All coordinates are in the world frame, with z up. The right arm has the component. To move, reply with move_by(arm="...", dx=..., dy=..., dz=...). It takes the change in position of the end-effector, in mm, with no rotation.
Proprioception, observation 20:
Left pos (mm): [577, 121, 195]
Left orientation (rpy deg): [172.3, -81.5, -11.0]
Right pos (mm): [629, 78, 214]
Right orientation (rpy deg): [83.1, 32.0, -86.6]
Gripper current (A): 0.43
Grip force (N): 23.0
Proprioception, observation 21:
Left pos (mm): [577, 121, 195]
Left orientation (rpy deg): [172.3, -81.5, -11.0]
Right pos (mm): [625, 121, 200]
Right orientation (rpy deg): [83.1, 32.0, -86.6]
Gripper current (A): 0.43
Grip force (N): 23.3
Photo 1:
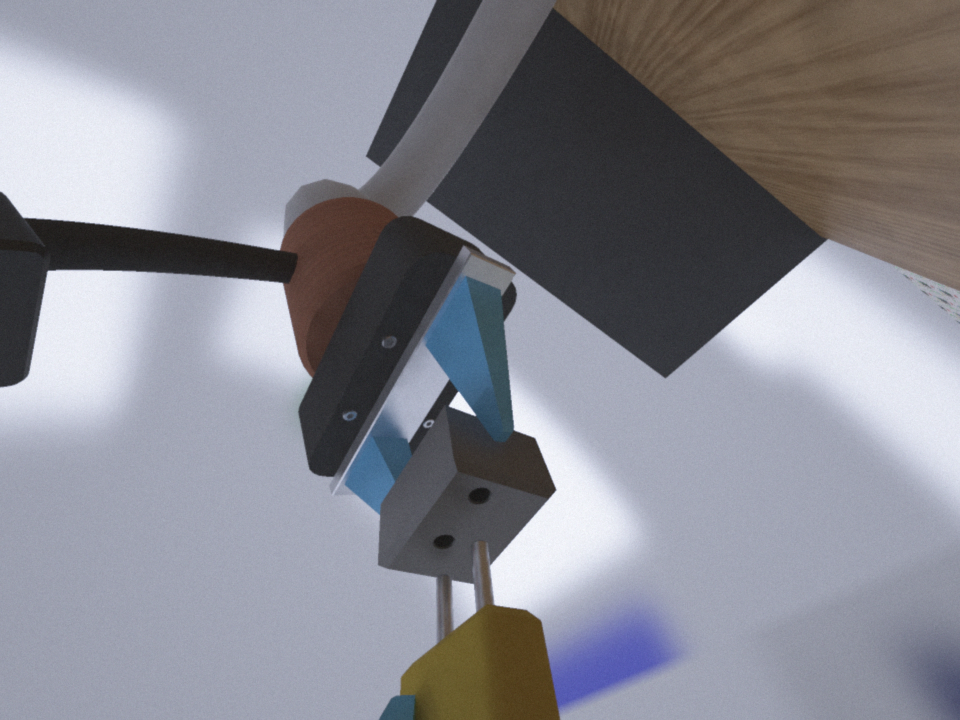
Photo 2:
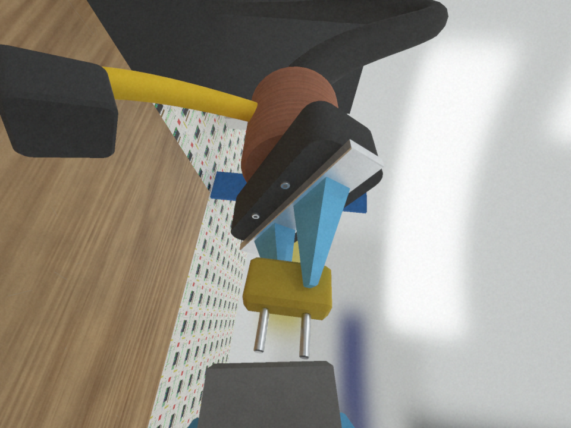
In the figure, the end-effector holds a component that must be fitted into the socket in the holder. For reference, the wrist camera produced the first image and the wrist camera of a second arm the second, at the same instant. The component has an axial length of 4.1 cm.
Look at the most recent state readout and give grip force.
23.3 N

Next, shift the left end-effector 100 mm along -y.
move_by(arm="left", dx=0, dy=-100, dz=0)
